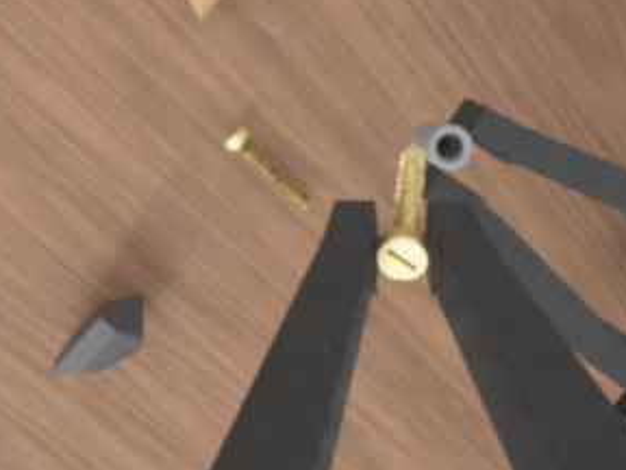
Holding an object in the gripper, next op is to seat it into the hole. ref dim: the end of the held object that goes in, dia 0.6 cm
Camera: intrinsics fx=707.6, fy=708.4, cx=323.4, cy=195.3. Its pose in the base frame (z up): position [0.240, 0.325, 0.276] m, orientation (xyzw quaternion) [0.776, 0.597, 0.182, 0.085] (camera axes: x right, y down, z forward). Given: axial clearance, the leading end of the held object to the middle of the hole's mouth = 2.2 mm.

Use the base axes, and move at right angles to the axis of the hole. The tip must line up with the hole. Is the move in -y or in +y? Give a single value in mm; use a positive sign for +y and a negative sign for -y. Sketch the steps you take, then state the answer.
Move right ≈ 9.8 mm, along [0.22, 0.96, 0.18]
Move down in the image ≈ -2.2 mm, along [0.94, -0.26, 0.23]
y: 9.8 × 0.96 + -2.2 × -0.26 = 10.0 mm
So: 10.0

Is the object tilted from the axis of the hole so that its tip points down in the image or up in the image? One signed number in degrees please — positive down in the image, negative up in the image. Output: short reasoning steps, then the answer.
Tip at (413, 156)
30 mm back along its center line: (406, 223)
If it were straight, that would be at (431, 165)
The difference has a component of 59.5 px down in the image
At about 4.51 px/mm, that's 59.5 / 4.51 = 13.2 mm
Its back end leans asin(13.2 / 30) = 26° that way, so its tip points up in the image
So: -26

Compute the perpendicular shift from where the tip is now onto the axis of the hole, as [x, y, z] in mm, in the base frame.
[0.1, 9.9, 1.3]

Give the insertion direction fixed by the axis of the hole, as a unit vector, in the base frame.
[0.27, 0.12, -0.96]

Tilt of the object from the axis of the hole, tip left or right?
right

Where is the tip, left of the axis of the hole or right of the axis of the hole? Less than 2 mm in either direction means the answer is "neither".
left

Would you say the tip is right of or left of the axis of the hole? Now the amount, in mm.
left, 9.8 mm

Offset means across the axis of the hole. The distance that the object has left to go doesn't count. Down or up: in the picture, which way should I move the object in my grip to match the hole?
up

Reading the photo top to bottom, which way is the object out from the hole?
Toward the bottom
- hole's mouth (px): (450, 147)
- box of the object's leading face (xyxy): [402, 146, 425, 165]
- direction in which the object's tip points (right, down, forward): [0.16, -0.55, 0.82]
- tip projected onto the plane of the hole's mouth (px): (412, 155)
